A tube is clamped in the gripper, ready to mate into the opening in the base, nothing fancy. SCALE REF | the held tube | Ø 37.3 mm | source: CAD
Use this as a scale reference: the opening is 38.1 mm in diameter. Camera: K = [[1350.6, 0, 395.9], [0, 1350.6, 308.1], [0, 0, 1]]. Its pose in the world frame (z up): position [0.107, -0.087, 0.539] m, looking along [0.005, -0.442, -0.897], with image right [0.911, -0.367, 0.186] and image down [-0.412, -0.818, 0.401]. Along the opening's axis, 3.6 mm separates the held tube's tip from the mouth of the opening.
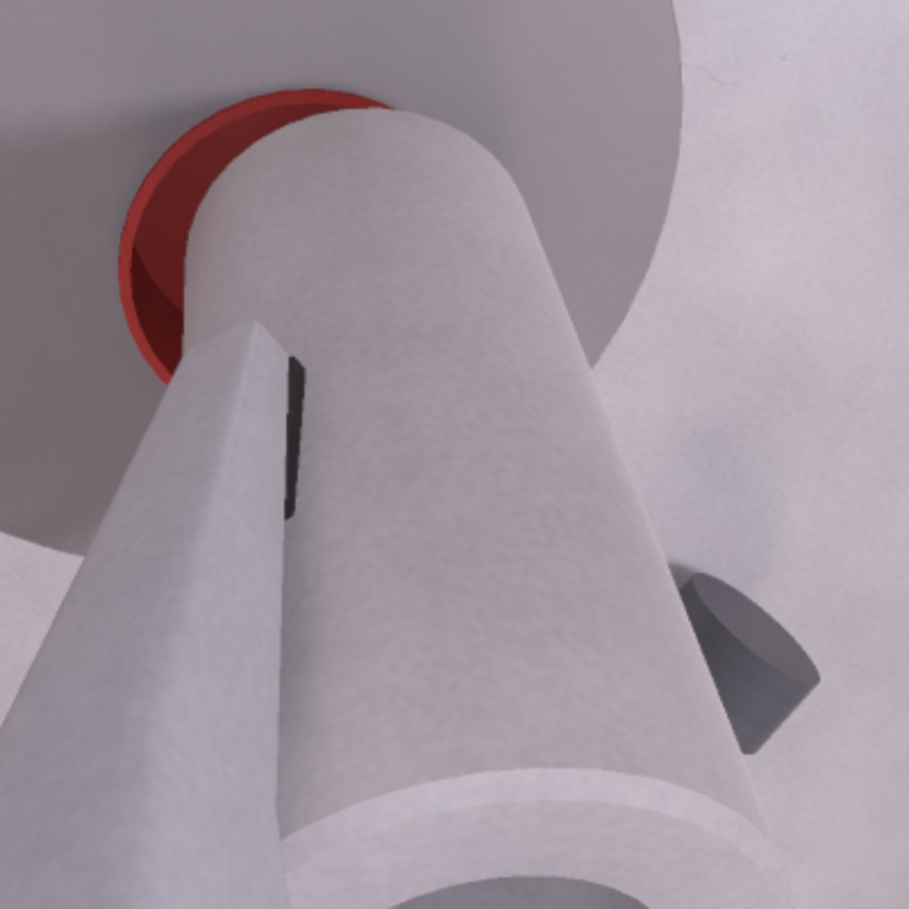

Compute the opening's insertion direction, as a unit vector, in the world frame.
[0.00, 0.00, -1.00]

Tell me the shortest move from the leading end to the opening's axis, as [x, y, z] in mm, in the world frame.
[-5.7, 0.4, 0.0]

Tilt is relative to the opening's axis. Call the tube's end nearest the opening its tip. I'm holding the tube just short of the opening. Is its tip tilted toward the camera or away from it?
Toward the camera.

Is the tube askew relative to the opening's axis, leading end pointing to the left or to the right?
right

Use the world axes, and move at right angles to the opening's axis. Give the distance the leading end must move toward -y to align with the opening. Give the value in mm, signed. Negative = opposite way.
-0.4

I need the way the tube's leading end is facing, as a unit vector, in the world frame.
[0.13, 0.14, -0.98]
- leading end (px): (361, 266)
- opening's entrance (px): (307, 273)
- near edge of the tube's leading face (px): (303, 119)
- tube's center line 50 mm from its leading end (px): (423, 613)
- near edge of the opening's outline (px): (244, 115)
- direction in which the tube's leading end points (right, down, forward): [-0.12, -0.56, 0.82]
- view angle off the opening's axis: 23.4°
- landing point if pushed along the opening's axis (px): (356, 254)
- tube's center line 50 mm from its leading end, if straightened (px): (471, 519)
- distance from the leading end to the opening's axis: 5.7 mm
